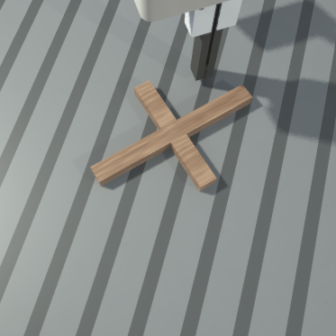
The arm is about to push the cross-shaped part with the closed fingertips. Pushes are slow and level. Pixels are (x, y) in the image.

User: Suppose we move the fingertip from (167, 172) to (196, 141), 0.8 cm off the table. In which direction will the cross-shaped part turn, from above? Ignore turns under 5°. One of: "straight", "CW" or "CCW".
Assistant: CCW
